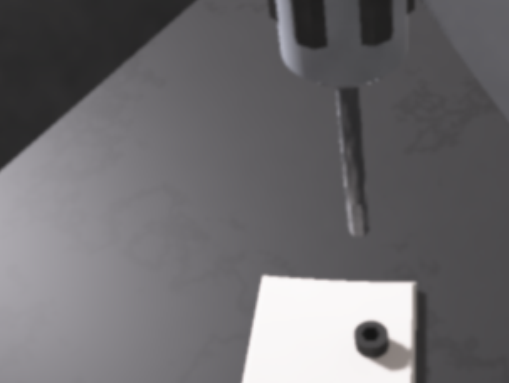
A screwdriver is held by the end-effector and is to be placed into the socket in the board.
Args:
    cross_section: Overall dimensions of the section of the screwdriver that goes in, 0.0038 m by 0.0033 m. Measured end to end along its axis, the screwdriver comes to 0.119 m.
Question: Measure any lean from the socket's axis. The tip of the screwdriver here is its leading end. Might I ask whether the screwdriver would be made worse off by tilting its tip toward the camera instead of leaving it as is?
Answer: Yes
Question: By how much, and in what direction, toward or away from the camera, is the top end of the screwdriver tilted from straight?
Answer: 2° away from the camera
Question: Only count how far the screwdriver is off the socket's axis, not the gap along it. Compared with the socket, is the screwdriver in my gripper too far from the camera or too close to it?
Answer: It's too far from the camera.
